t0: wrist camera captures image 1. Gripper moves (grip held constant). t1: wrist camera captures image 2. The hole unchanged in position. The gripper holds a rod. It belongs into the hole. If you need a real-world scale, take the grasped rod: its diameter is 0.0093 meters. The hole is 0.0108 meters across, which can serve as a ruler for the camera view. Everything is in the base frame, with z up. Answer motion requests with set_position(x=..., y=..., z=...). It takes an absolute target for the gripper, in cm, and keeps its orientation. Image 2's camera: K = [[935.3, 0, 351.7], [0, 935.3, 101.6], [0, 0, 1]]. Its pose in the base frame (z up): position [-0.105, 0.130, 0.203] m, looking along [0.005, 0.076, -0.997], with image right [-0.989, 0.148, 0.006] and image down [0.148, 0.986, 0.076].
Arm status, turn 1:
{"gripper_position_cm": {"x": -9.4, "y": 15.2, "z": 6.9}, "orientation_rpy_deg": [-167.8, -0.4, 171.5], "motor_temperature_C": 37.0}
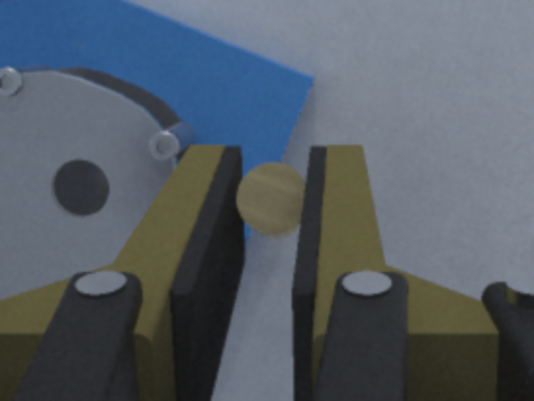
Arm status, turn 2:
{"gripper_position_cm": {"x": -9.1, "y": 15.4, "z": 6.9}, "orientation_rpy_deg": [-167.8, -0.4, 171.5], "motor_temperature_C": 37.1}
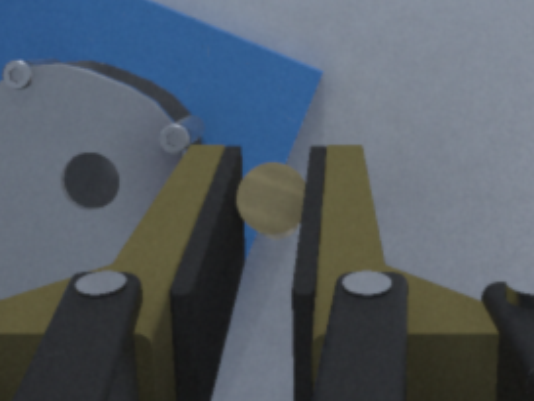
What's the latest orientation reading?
[-167.8, -0.4, 171.5]
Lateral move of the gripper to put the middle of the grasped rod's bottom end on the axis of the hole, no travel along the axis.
set_position(x=-5.8, y=14.3, z=6.9)
